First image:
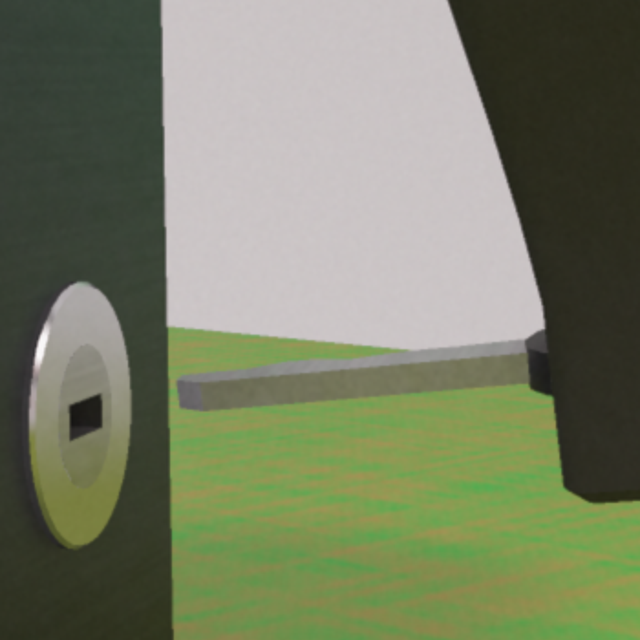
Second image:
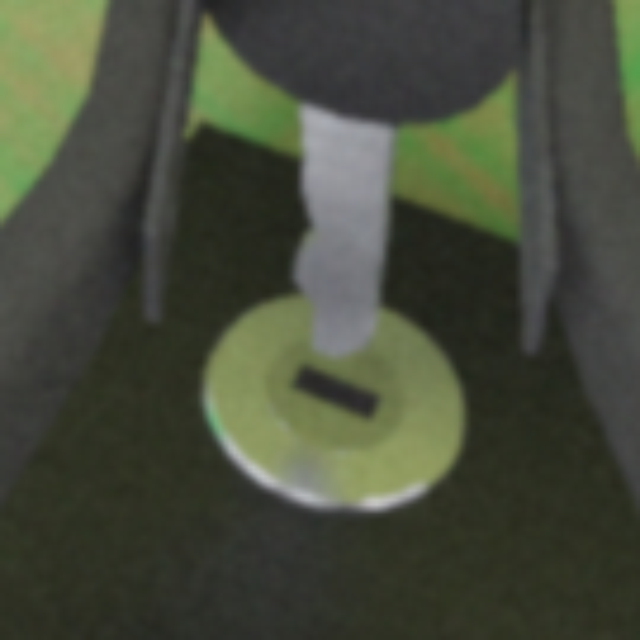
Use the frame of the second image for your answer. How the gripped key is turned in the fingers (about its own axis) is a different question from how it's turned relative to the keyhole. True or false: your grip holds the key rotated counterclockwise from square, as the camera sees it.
False
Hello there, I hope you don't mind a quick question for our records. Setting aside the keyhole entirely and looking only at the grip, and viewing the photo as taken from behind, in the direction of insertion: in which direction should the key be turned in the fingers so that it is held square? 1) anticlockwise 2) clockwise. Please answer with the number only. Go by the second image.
1
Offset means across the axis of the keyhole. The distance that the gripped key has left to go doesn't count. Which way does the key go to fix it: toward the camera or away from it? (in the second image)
Away from the camera, 2.2 mm.
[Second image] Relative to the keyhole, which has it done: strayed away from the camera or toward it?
toward
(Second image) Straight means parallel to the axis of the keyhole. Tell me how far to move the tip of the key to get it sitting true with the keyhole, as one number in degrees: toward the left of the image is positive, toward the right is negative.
5°
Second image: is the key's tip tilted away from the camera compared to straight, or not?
yes
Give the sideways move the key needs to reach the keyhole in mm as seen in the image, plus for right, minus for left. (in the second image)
+1.7 mm
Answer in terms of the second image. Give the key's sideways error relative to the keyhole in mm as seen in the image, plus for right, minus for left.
-1.7 mm
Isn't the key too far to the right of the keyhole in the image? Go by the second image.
No
